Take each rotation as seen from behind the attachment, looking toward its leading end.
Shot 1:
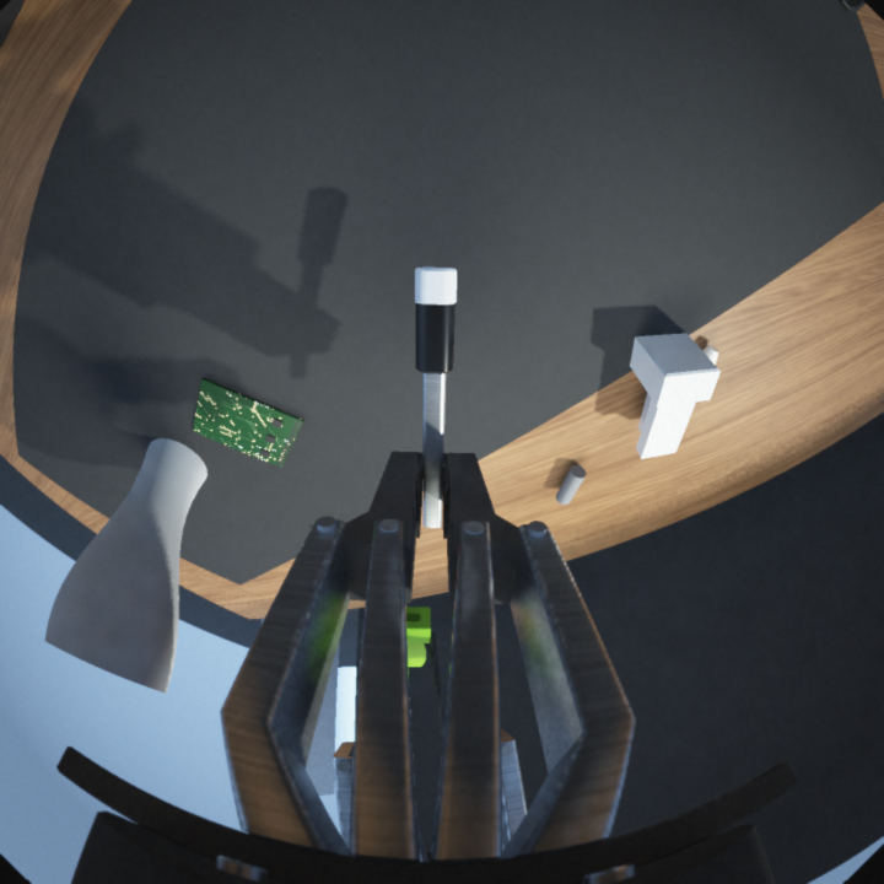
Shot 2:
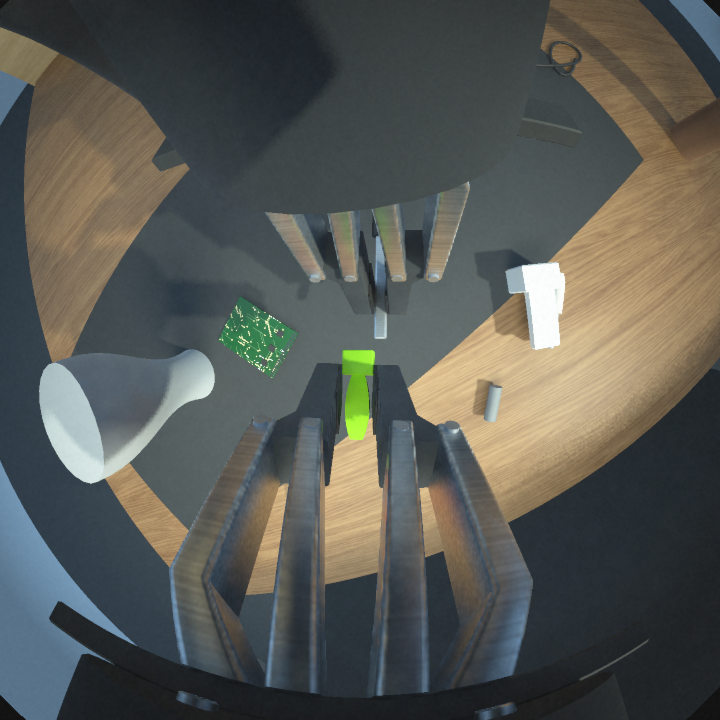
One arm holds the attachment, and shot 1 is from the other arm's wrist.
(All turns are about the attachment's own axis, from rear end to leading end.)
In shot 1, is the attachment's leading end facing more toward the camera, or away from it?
toward
